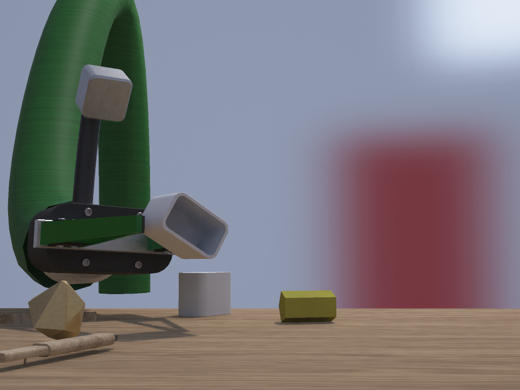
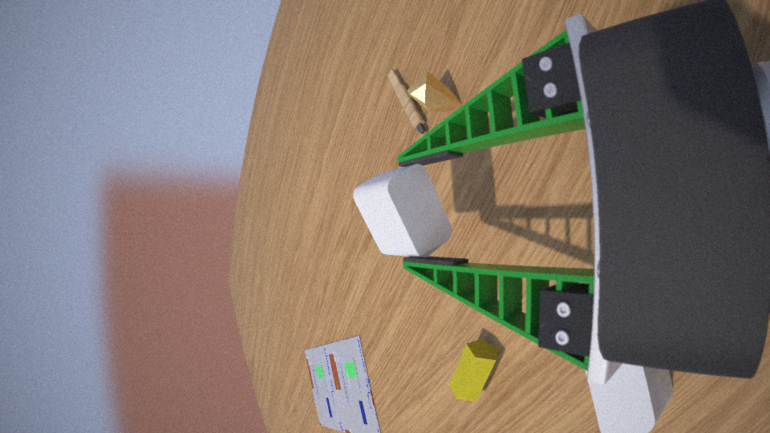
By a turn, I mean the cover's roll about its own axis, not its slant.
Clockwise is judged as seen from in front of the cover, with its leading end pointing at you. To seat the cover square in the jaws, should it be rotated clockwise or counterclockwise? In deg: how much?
28 deg counterclockwise
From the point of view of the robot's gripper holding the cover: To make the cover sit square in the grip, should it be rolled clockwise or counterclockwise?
clockwise
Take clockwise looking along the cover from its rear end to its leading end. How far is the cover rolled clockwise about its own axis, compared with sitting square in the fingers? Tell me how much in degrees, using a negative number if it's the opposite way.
-28
